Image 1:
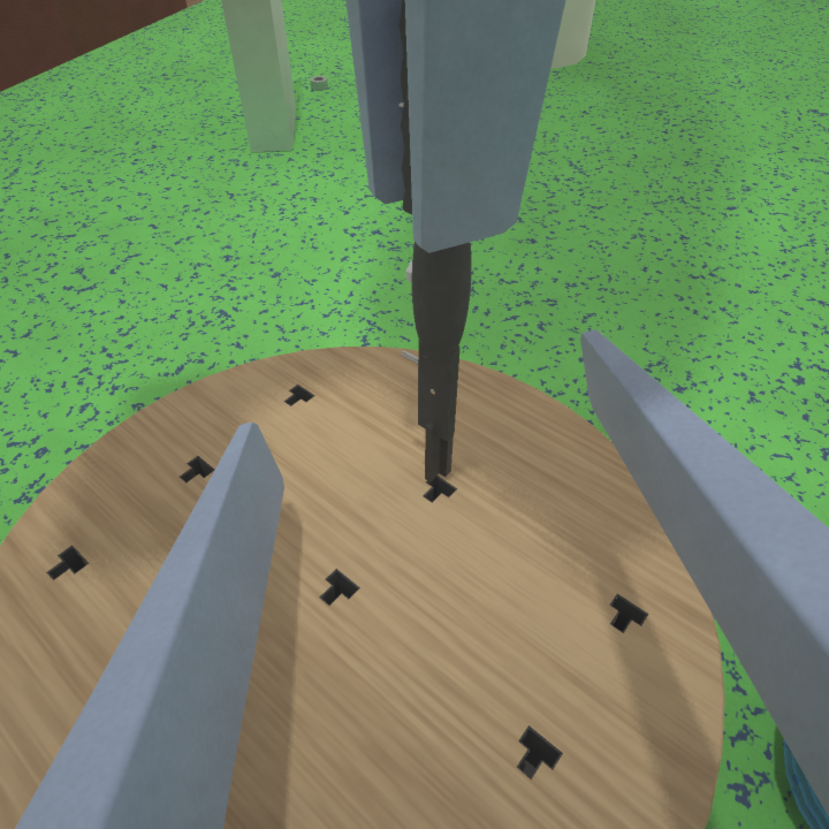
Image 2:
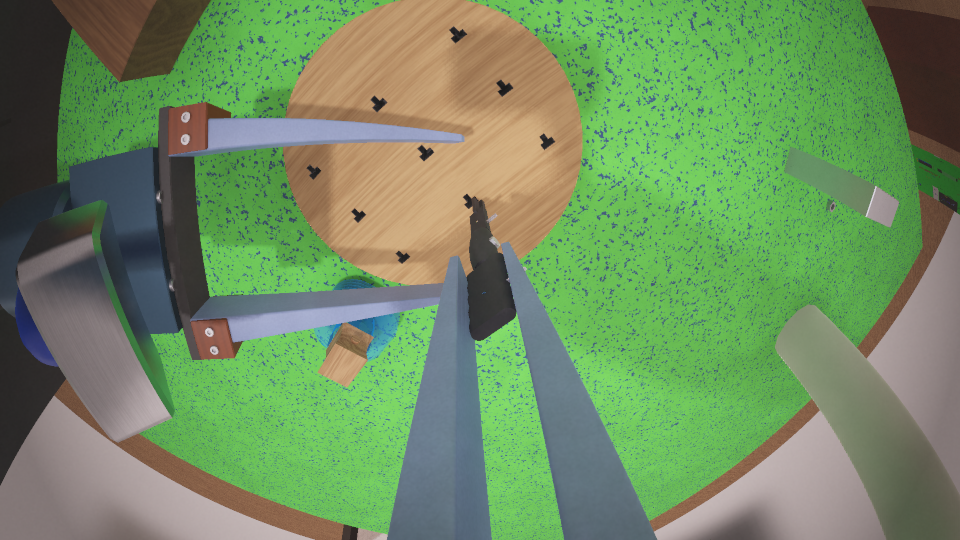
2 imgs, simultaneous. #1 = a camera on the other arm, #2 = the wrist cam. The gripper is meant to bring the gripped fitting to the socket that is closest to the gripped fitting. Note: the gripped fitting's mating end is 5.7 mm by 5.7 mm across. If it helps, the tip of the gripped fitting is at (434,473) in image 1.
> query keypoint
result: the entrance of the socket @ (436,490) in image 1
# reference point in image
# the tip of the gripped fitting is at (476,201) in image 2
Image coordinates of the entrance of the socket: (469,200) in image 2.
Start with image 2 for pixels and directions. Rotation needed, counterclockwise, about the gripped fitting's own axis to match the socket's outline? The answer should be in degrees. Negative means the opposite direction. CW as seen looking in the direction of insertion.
-2

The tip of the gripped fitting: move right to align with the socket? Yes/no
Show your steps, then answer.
Tip at (476,201), socket at (469,200)
Gap along the axis ≈ 1.8 mm
Pushed straight in, it lands at (476,200)
Its miss has a component of 7.0 px right
Scale that way ≈ 1.96 px/mm
Offset = 7.0 / 1.96 = 3.6 mm
So: no
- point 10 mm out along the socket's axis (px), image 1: (437,463)
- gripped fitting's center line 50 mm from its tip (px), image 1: (440,304)
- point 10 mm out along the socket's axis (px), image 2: (469,207)
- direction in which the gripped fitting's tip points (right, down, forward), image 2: [-0.06, -0.51, 0.86]
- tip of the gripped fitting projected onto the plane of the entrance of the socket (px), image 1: (434,478)

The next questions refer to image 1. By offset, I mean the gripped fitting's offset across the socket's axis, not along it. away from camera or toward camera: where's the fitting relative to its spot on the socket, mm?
away from camera, 3.5 mm

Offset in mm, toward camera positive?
-3.5 mm
